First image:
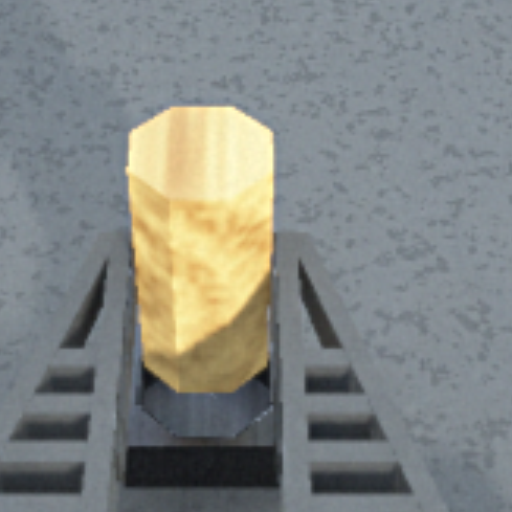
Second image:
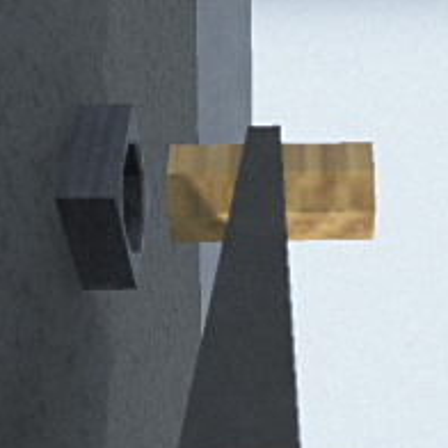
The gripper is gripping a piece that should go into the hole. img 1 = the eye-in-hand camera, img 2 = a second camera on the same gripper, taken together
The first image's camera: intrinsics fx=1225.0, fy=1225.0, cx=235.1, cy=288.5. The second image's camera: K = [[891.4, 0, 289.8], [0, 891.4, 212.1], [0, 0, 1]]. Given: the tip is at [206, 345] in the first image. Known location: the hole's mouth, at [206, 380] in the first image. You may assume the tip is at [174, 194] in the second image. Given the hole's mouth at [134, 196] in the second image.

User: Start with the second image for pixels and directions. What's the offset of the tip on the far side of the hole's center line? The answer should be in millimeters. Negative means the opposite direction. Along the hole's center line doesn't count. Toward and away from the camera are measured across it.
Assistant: 0.3
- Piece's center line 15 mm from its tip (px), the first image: [203, 254]
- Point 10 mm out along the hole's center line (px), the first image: [205, 325]
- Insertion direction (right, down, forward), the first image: [0.00, 0.69, 0.72]
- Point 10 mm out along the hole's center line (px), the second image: [201, 195]
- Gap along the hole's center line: 5.9 mm
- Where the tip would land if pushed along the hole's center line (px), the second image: [135, 194]
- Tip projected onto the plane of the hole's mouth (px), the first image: [207, 377]
